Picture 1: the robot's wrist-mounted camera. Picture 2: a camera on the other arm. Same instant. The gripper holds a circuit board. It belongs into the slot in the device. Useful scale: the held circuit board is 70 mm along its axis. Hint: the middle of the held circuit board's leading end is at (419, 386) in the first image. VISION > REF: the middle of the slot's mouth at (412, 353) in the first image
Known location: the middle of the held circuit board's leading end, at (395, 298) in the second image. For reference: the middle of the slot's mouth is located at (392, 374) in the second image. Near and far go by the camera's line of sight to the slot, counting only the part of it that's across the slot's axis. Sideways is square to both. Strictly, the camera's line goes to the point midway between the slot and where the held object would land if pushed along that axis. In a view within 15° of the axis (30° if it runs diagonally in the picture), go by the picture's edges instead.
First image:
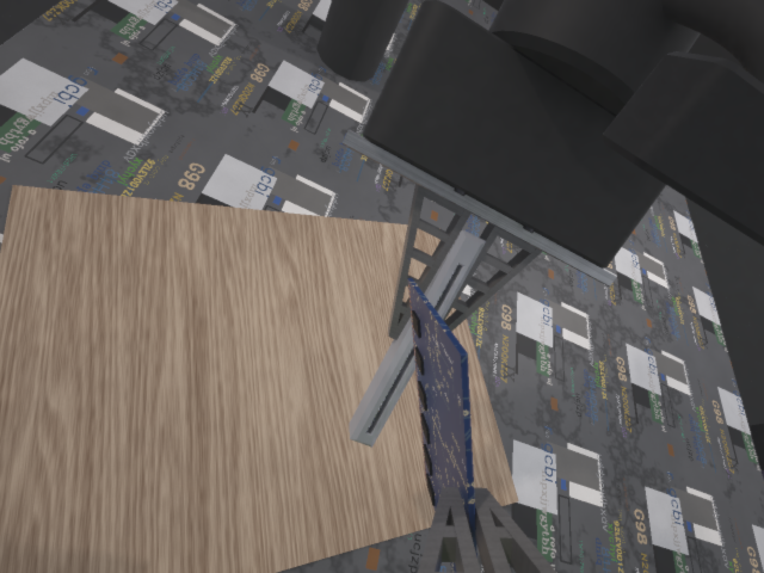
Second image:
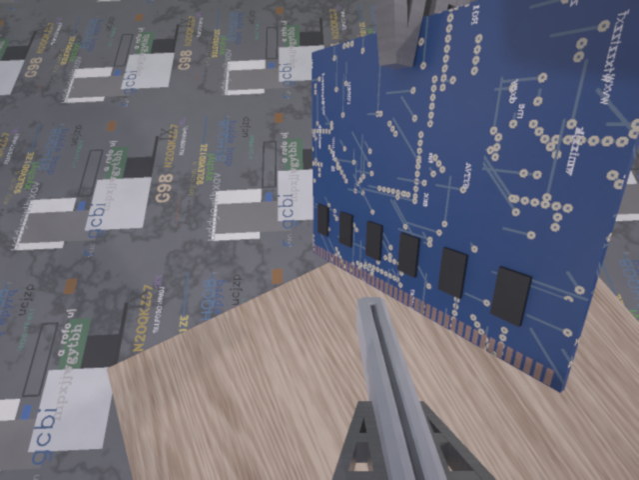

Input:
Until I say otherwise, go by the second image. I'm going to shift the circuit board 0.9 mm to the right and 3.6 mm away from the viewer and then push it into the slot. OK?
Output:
No. That move goes the wrong way. Twist the circuit board 33° clockwise, as seen from its back end. Move the circuit board 0.9 mm to the right and 3.6 mm toward the viewer. Then push it straight in.
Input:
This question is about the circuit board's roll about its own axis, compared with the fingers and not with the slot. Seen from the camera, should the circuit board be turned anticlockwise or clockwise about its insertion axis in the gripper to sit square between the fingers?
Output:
Clockwise
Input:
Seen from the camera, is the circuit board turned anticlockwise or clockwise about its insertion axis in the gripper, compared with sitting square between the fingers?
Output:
Anticlockwise
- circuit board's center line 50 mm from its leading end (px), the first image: (451, 468)
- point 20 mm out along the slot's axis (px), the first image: (421, 373)
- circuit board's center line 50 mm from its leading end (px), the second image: (410, 115)
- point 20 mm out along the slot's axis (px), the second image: (396, 318)
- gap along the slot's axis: 24.5 mm
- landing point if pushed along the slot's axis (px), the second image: (389, 366)
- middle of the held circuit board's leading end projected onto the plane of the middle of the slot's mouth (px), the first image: (409, 360)
